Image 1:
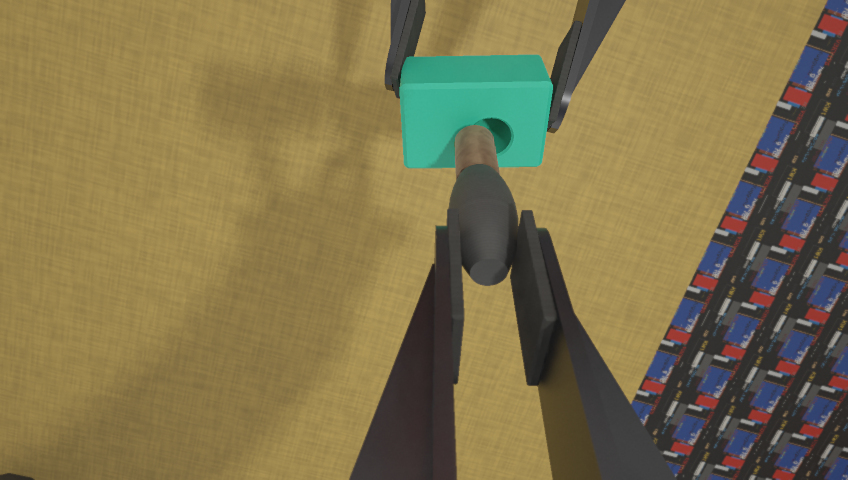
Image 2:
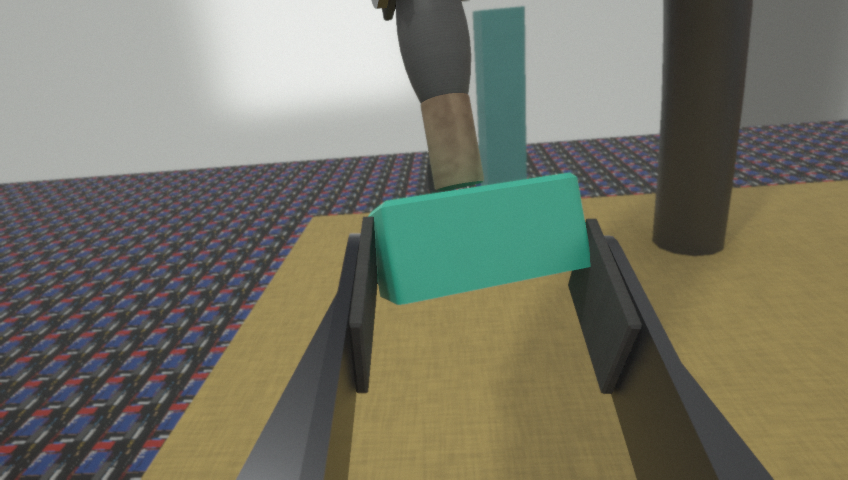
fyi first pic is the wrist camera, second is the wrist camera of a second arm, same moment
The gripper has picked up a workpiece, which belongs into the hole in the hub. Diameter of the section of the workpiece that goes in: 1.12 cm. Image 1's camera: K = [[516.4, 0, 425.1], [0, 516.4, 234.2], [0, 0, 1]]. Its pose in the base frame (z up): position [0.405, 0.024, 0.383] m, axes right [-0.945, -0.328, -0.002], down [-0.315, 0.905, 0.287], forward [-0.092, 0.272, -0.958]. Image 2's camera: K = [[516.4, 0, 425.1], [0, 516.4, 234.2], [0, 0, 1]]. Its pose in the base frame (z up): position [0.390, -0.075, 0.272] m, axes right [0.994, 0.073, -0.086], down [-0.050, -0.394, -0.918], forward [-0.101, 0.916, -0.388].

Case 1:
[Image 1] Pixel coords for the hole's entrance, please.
(490, 138)
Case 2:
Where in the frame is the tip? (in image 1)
(473, 142)
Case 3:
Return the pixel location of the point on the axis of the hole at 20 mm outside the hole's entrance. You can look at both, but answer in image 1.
(496, 178)
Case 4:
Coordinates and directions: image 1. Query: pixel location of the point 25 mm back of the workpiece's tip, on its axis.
(479, 194)
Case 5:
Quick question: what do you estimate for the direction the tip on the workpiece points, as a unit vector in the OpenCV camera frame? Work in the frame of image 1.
[0.01, -0.65, 0.76]
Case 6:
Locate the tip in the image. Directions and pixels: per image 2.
(459, 186)
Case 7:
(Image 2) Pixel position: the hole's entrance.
(441, 198)
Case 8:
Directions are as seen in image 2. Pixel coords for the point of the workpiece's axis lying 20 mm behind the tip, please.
(444, 98)
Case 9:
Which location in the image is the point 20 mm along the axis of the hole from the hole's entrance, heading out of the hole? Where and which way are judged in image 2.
(425, 110)
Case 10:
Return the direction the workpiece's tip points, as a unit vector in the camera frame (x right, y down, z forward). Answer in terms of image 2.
[0.17, 0.98, -0.01]
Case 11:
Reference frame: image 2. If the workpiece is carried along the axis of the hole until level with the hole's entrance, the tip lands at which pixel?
(461, 195)
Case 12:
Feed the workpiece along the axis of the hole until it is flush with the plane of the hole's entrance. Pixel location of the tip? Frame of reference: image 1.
(473, 138)
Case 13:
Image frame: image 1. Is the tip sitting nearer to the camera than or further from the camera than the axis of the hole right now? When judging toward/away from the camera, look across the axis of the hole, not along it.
Nearer
